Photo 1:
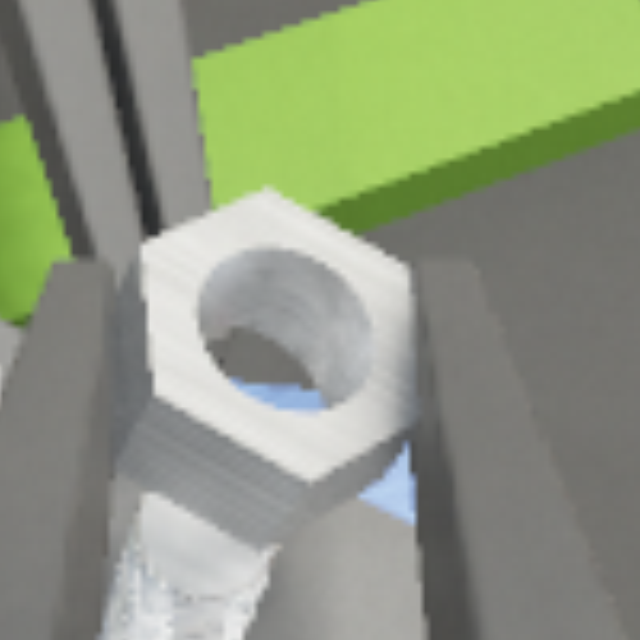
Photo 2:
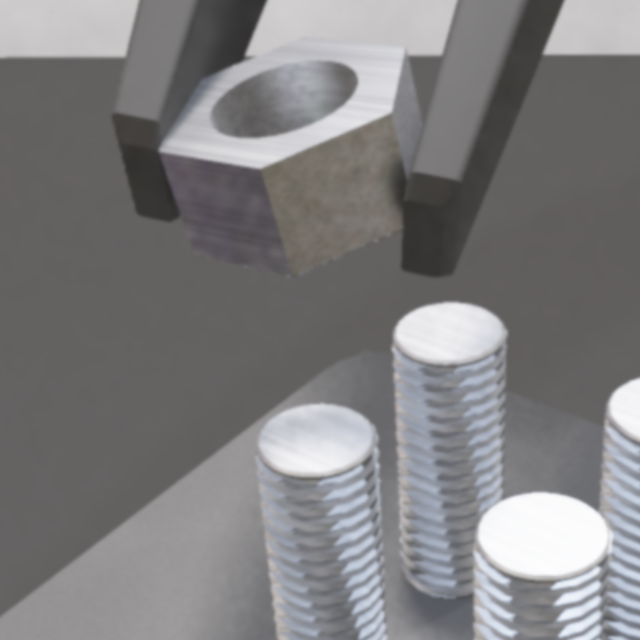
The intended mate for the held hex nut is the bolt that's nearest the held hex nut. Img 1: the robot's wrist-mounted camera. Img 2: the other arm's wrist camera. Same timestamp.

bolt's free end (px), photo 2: (315, 437)
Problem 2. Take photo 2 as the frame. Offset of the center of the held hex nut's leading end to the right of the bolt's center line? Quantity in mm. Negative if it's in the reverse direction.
1
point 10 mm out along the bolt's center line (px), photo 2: (308, 349)
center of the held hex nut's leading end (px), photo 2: (313, 206)
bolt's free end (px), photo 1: (207, 526)
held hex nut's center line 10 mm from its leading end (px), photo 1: (286, 328)
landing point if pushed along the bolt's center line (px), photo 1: (193, 538)
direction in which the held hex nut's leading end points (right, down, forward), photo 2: [0.26, 0.73, 0.63]
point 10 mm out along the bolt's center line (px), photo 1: (226, 473)
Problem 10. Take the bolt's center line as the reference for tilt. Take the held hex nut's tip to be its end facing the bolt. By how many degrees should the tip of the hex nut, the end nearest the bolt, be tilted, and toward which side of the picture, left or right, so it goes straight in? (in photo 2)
10° to the left
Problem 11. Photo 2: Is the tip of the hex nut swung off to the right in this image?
Yes.
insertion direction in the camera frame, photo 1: [-0.16, 0.62, 0.77]
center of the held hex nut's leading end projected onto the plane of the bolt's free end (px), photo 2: (330, 431)
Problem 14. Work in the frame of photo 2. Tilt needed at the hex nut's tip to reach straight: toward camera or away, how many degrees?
Toward, 2°
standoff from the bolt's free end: 24 mm
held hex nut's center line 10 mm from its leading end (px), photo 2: (283, 100)
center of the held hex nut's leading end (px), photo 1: (239, 403)
